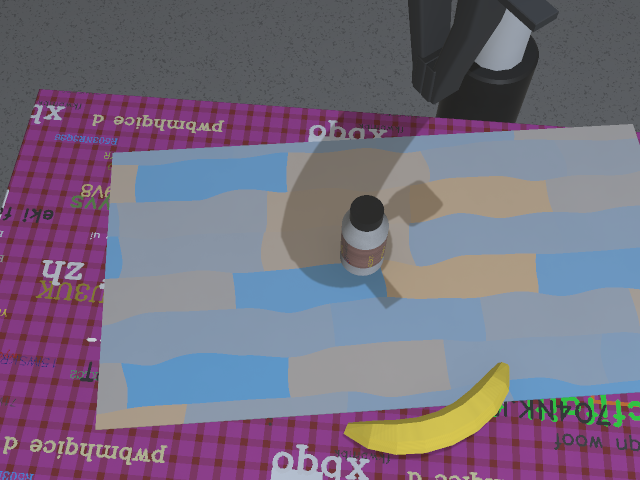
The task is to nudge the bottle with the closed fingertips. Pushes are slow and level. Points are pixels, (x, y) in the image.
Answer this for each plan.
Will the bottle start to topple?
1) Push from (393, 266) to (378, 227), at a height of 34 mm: No
